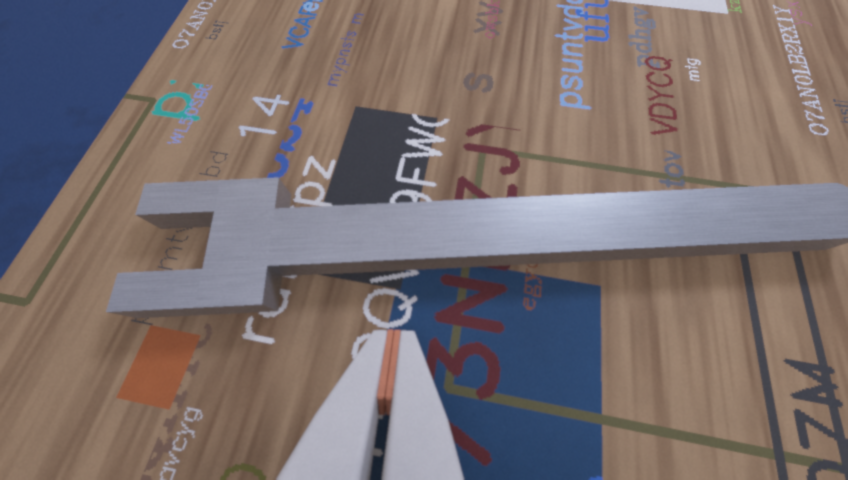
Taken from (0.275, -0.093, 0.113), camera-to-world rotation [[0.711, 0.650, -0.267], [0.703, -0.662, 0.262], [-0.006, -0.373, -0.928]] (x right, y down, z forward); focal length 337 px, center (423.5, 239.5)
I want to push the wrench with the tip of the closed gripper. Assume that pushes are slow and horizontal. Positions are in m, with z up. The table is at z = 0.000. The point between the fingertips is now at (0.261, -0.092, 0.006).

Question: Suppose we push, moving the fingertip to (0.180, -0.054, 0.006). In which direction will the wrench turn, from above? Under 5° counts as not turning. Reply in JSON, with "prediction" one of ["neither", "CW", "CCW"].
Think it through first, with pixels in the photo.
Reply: The push goes from (394, 337) to (325, 121).
In the photo, it goes mostly up.
The center of mass is at (463, 234).
The push's line passes left of the center of mass.
Pushing up, left of the center of mass, turns it clockwise.
Answer: {"prediction": "CW"}
